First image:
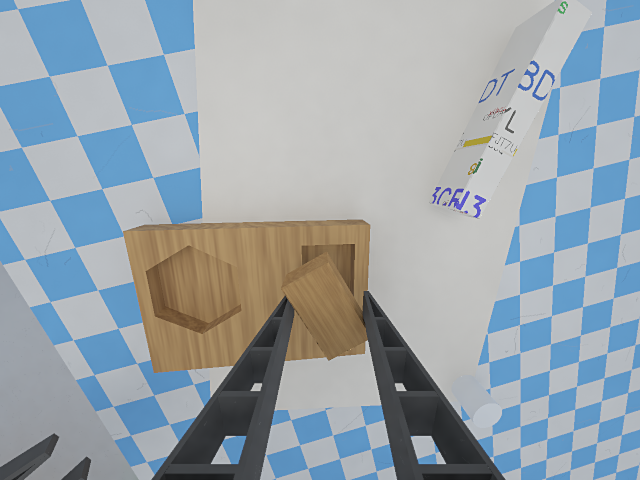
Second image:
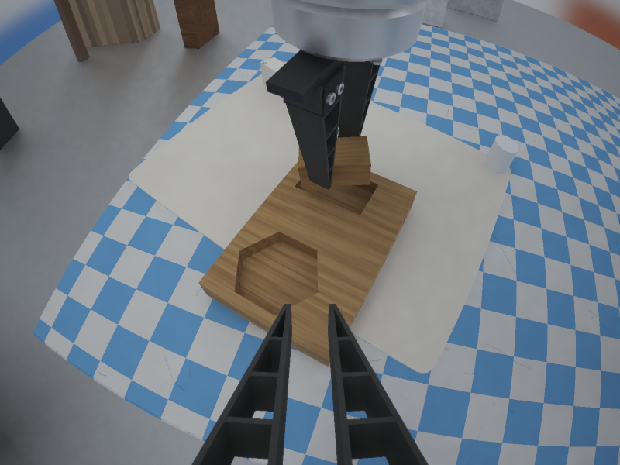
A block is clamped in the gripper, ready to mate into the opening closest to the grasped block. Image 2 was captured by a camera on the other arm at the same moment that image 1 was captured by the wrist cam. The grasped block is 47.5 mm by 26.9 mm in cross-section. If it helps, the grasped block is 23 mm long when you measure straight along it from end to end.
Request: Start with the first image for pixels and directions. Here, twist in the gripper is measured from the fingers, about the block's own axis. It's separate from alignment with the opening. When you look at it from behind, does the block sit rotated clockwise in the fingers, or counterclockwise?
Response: counterclockwise
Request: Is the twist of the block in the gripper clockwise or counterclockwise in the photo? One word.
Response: counterclockwise
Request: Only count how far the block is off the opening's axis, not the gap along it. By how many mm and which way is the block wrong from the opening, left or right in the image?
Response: 2.7 mm left
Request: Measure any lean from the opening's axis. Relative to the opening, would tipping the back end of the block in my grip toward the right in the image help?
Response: Yes
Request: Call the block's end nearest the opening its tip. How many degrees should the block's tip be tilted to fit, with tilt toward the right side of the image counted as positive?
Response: -4°
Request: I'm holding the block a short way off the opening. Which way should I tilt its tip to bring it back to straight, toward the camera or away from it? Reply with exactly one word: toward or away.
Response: toward
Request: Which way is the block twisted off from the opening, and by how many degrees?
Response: Counterclockwise, 29°
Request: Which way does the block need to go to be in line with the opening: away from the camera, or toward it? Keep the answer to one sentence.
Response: It needs to go away from the camera.
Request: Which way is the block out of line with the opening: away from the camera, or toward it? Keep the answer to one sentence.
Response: It is out of line toward the camera.
